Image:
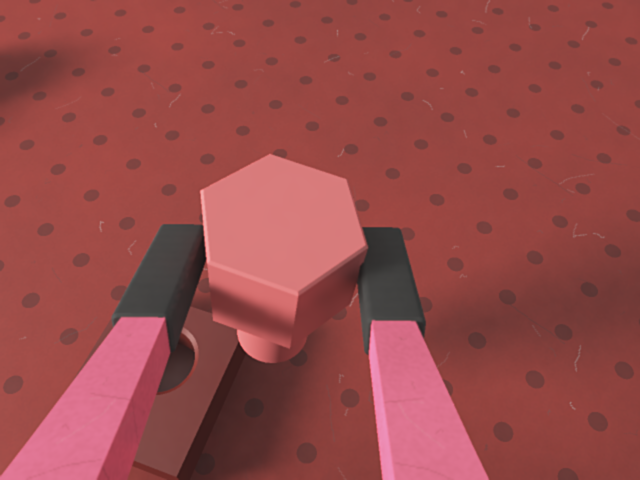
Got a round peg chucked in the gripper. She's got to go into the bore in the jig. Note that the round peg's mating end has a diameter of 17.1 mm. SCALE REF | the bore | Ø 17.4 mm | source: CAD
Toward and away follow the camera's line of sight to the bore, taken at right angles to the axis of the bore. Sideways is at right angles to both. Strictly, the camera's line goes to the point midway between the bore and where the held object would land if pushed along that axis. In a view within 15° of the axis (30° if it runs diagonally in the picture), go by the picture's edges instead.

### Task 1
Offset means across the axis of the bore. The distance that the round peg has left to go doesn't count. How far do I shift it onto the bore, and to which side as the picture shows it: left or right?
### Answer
28 mm to the left

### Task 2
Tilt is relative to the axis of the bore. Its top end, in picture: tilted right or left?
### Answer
right

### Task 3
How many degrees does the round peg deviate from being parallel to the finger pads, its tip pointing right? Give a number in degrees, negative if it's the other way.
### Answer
-5
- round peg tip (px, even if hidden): (272, 332)
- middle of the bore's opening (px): (160, 357)
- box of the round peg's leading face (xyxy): [244, 307, 300, 359]
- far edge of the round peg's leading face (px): (262, 309)
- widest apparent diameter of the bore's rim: 71 px
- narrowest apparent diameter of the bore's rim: 60 px
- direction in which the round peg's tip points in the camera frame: [-0.11, 0.58, 0.81]
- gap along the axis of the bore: 10 mm
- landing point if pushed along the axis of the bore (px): (274, 348)
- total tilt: 6°
